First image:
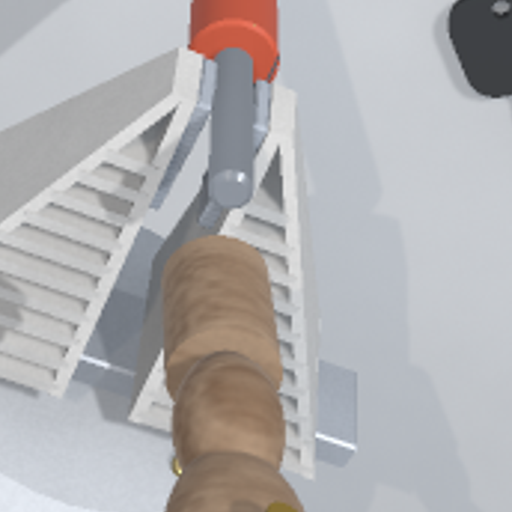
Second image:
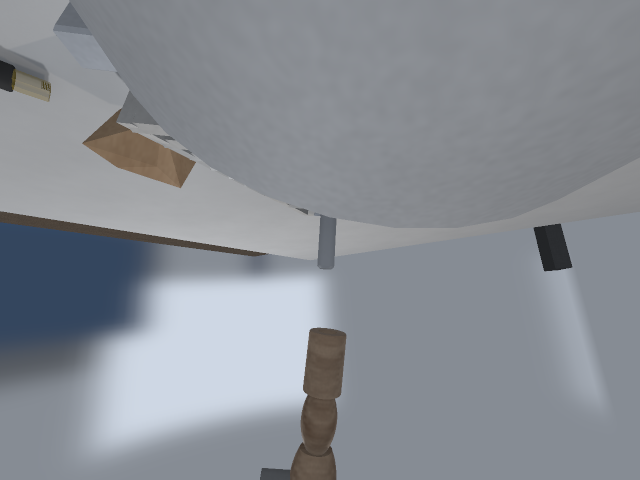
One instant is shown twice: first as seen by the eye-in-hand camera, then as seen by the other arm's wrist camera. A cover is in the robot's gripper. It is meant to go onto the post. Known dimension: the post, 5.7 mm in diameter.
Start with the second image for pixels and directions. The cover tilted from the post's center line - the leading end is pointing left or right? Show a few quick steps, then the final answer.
Leading end at (328, 331)
30 mm back along its center line: (317, 433)
If it were straight, that would be at (322, 438)
The difference has a component of 5.3 px left
At about 3.34 px/mm, that's 5.3 / 3.34 = 1.6 mm
Its rear end leans asin(1.6 / 30) = 3° that way, so its leading end points right
Answer: Right
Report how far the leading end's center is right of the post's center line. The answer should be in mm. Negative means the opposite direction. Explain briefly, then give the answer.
Leading end at (328, 331), post at (325, 268)
Gap along the axis ≈ 19.9 mm
Pushed straight on, it lands at (331, 269)
Its miss has a component of 5.7 px right
Scale that way ≈ 2.98 px/mm
Offset = 5.7 / 2.98 = 1.9 mm
Answer: 1.9
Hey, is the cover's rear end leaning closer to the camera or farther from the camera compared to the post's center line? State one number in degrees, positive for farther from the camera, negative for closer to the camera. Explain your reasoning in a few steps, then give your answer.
Leading end at (328, 331)
30 mm back along its center line: (317, 433)
If it were straight, that would be at (322, 438)
The difference has a component of 3.2 px farther from the camera
At about 1.78 px/mm, that's 3.2 / 1.78 = 1.8 mm
Its rear end leans asin(1.8 / 30) = 3° that way, so its leading end points closer to the camera
Answer: 3
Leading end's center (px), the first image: (215, 279)
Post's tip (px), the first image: (230, 193)
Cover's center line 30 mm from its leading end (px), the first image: (231, 456)
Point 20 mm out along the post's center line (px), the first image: (228, 291)
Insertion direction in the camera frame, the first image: [0.00, -0.59, 0.81]
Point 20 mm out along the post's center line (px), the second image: (322, 331)
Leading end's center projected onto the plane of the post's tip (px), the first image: (218, 182)
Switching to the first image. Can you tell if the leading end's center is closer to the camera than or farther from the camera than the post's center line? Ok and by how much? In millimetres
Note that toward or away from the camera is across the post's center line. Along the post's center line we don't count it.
Closer, 1.5 mm
